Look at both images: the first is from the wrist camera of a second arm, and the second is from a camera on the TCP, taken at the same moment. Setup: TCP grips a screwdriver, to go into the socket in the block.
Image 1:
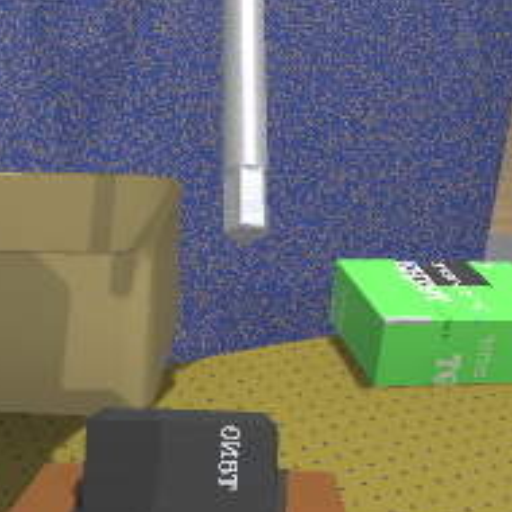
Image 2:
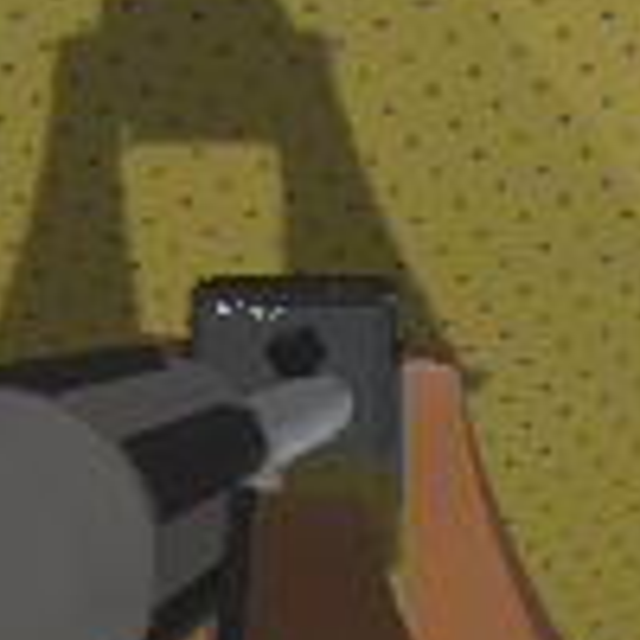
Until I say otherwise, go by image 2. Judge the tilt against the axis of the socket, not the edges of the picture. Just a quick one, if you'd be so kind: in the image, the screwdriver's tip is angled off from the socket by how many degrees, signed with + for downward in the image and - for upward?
+3°
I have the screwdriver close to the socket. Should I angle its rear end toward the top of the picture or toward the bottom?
Bottom
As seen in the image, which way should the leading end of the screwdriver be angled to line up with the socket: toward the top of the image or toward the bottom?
top
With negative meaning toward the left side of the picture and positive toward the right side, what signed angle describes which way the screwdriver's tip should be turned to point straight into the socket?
-4°
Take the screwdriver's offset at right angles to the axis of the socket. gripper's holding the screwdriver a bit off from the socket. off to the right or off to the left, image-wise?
to the right
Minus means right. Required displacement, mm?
5.5 mm
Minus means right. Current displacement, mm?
-5.5 mm
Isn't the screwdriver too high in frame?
No
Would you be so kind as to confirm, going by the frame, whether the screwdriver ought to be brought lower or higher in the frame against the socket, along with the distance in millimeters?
Higher, 3.0 mm
